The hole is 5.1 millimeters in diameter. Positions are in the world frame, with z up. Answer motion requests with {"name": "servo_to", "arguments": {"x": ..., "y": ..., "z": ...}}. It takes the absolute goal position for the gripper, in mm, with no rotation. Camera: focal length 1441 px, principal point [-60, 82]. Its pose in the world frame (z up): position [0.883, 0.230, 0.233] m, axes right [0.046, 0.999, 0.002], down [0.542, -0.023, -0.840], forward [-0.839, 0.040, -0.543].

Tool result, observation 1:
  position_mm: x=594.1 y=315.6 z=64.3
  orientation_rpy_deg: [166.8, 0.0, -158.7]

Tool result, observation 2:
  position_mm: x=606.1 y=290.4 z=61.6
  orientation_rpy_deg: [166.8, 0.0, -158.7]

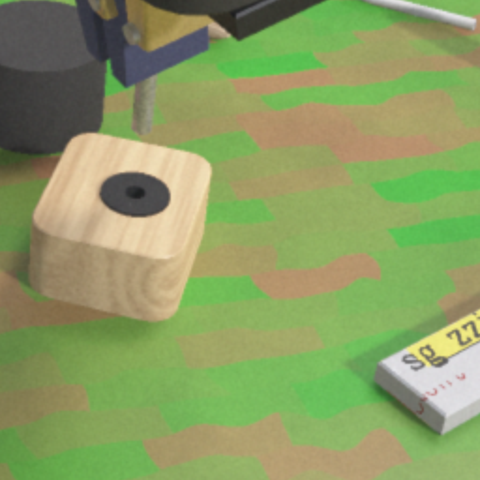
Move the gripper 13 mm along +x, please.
{"name": "servo_to", "arguments": {"x": 619.1, "y": 290.4, "z": 61.6}}
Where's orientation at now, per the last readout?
[166.8, 0.0, -158.7]
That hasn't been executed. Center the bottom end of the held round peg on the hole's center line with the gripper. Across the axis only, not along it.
{"name": "servo_to", "arguments": {"x": 606.0, "y": 290.4, "z": 61.6}}
